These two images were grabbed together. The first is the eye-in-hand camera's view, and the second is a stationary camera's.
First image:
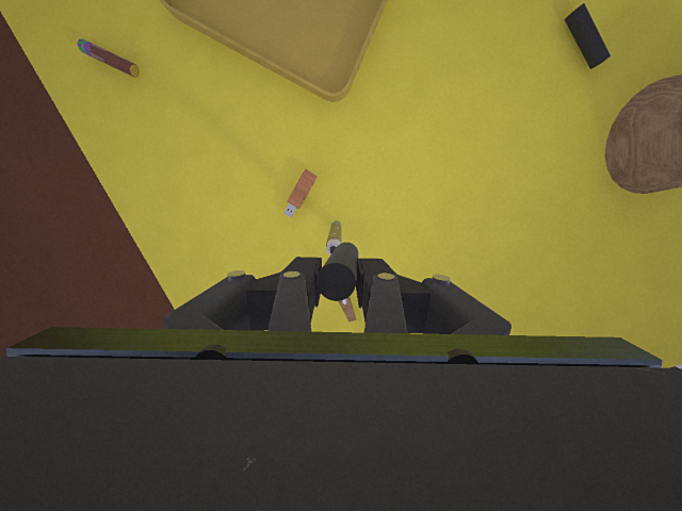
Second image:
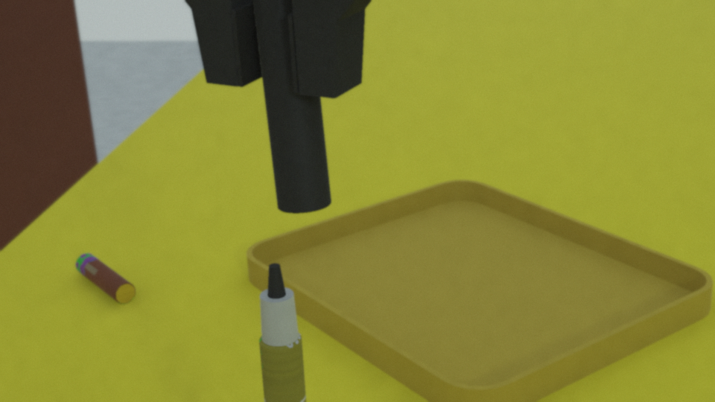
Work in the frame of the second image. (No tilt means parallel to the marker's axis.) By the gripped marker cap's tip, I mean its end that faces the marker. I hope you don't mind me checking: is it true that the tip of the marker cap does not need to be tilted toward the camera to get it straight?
Yes

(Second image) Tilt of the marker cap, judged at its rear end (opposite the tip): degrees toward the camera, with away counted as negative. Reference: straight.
-6.3°

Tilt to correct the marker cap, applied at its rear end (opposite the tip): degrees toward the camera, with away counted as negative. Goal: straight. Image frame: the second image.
6.3°

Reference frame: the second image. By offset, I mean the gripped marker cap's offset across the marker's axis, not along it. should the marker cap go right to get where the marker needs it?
no

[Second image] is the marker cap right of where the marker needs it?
yes

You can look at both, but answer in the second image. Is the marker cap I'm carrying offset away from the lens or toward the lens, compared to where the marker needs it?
It's offset toward the lens.

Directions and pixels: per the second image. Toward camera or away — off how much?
2 mm toward the camera.

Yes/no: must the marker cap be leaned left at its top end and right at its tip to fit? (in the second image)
no

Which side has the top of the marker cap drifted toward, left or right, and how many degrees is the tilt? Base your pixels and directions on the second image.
Left, 2.3°

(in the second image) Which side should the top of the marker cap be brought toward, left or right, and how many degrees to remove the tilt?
Right, 2.3°
